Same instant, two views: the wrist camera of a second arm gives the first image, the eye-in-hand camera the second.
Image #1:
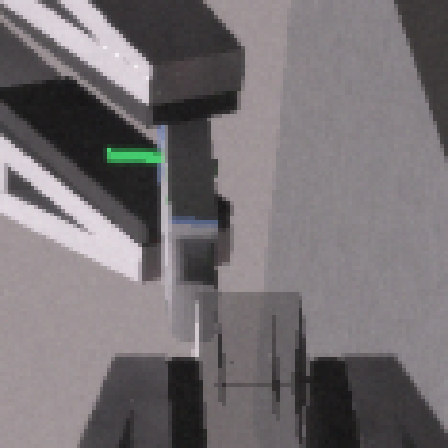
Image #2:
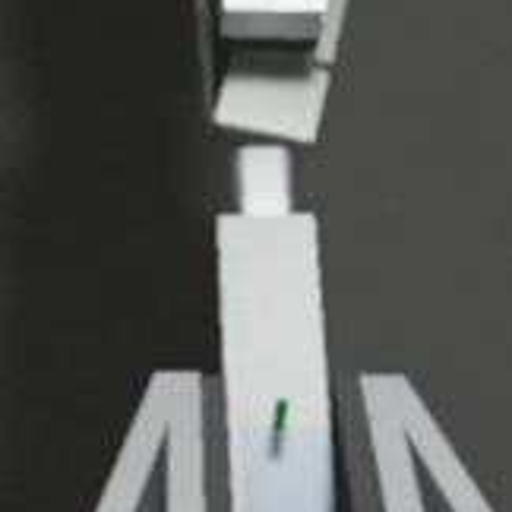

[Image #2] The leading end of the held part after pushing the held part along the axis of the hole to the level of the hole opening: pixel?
(267,135)
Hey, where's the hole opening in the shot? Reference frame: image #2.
(259,160)
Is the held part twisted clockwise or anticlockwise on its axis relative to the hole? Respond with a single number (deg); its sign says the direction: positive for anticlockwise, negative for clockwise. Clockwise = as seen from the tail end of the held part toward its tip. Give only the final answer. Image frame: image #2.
2
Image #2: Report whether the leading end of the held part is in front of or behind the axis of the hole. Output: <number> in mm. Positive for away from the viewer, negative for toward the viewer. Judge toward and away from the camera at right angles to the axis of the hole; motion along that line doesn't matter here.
-4
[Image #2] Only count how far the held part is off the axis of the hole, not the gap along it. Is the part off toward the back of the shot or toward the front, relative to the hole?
Toward the front
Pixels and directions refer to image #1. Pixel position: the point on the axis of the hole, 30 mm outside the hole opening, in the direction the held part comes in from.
(228,97)
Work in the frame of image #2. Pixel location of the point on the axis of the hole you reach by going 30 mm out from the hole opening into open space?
(191,428)
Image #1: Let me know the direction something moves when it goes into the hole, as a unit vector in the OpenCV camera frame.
[0.02, 0.72, -0.70]
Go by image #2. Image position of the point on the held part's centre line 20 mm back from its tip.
(271,345)
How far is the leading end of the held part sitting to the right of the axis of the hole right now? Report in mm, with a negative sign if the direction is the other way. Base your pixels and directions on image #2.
0
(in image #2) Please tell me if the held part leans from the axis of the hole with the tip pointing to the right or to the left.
left
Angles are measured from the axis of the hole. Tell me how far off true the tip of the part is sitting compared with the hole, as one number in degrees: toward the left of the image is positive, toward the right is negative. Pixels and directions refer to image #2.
14°
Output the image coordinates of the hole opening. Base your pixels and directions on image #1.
(245,334)
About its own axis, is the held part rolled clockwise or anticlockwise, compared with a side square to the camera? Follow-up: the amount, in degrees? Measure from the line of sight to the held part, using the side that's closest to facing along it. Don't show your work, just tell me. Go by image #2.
6° clockwise
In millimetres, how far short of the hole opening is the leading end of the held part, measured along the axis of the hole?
3 mm
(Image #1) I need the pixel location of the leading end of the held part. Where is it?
(194,312)
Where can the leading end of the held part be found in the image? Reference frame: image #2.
(261,159)
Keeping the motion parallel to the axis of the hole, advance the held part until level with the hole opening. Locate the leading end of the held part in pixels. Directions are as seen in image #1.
(195,338)
